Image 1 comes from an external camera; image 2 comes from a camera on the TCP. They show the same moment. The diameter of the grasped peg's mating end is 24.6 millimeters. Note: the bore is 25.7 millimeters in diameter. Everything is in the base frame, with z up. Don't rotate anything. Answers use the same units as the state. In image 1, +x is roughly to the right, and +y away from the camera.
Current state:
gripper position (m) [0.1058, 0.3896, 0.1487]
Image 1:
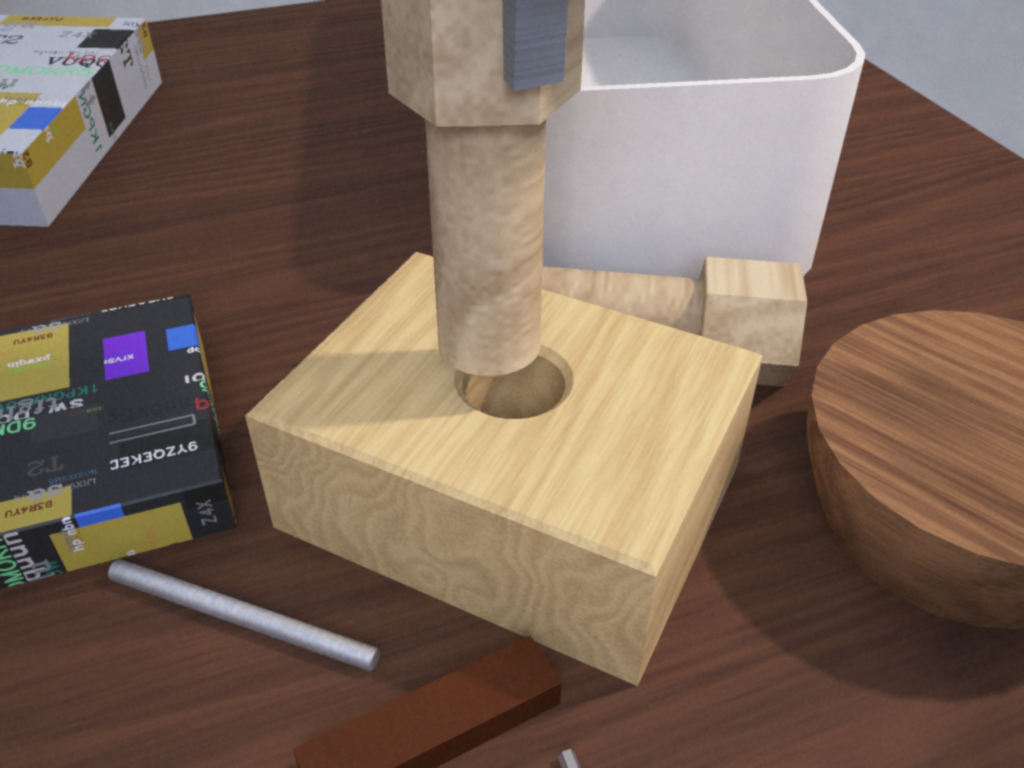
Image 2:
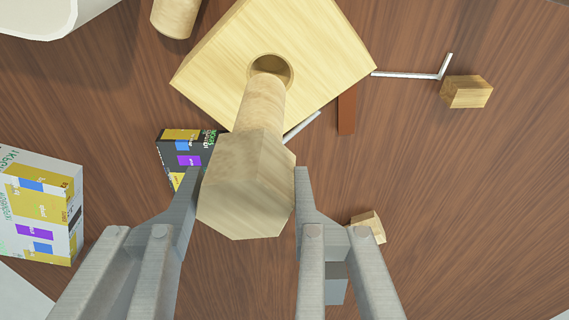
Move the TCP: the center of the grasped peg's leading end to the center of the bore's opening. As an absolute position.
[0.1117, 0.3901, 0.1403]
